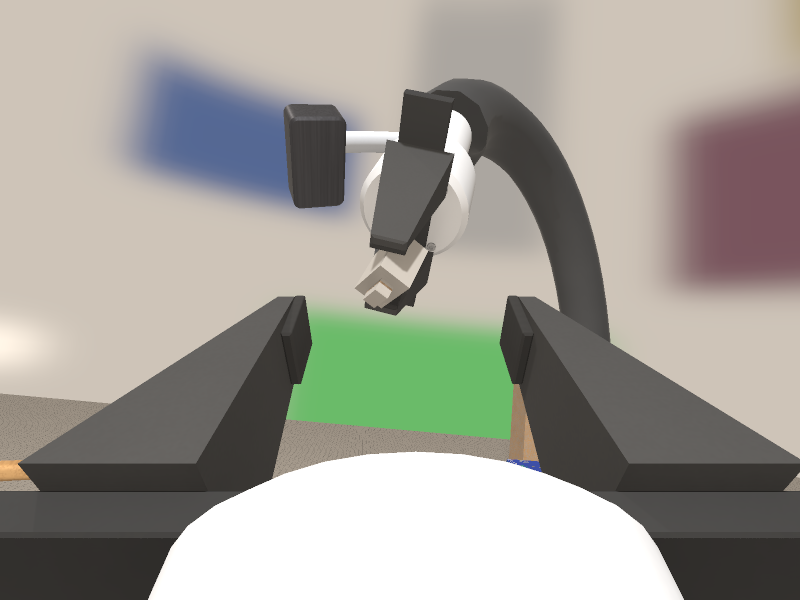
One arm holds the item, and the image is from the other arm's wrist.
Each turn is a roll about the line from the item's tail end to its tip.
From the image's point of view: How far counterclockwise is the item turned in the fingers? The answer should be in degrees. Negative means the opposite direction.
-31
